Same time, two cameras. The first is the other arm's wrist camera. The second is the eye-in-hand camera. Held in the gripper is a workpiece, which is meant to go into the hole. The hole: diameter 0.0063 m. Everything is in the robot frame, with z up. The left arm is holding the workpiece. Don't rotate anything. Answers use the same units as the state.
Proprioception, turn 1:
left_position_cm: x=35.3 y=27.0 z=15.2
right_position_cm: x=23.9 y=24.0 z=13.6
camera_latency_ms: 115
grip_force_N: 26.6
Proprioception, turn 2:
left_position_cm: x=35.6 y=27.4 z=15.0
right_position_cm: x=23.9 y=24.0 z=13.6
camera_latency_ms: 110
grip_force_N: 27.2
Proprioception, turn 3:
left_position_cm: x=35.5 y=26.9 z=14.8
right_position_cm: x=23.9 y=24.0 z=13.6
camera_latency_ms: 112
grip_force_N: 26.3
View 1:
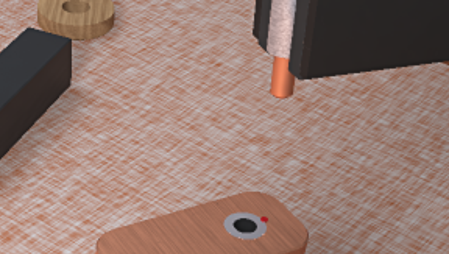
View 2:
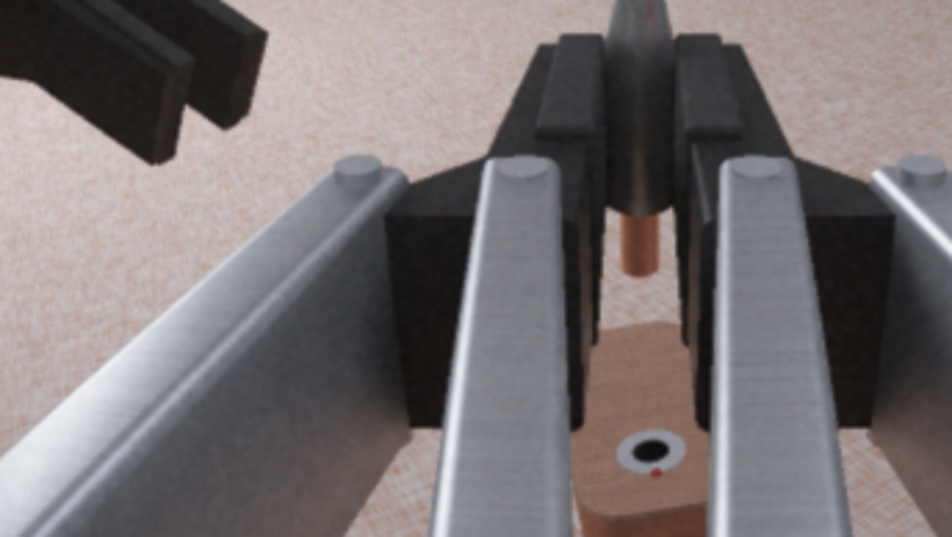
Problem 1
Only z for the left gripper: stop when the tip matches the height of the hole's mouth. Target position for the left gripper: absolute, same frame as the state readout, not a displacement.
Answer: x=35.5 y=26.9 z=11.2
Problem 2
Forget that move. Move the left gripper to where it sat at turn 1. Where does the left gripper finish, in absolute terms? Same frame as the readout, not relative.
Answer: x=35.3 y=27.0 z=15.2
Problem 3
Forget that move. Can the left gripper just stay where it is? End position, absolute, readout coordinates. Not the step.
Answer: x=35.5 y=26.9 z=14.8
